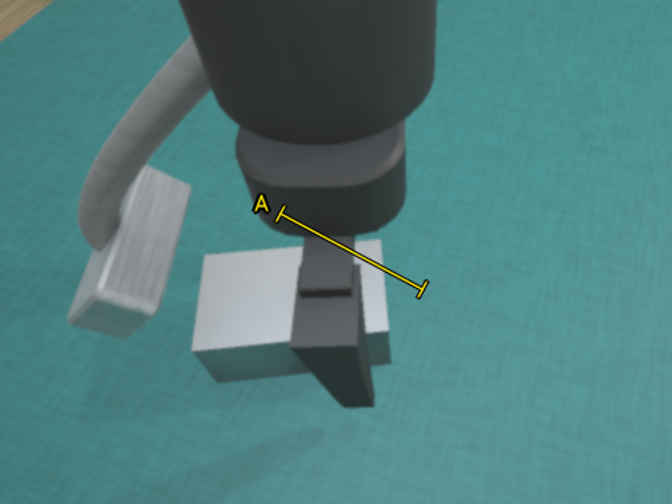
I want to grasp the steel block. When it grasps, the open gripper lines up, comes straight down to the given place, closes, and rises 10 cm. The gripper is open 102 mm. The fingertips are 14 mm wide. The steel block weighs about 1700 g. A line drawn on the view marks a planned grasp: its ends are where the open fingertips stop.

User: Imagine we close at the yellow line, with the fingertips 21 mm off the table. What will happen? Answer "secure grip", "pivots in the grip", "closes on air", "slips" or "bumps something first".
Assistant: slips
